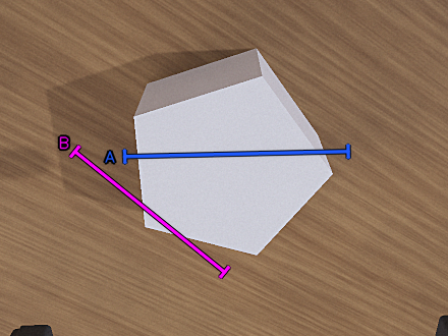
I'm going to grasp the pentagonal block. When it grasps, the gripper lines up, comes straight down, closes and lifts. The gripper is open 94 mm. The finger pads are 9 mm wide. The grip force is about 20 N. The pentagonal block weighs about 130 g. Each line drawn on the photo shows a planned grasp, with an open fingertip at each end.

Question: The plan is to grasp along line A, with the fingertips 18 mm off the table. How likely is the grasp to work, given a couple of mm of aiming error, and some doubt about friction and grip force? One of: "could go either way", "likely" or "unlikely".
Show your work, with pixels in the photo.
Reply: Open fingertips: [124, 156] and [348, 151]
Way in: clear.
The fingers overlap it by 19 mm from their tips.
Width at the pads: 74 mm
Once gripped, the pads press on it head-on.
Weight: about 130 g
Center of mass: [226, 153], 5 mm horizontally from the middle of where it's gripped
The pads can hold that.
Answer: likely
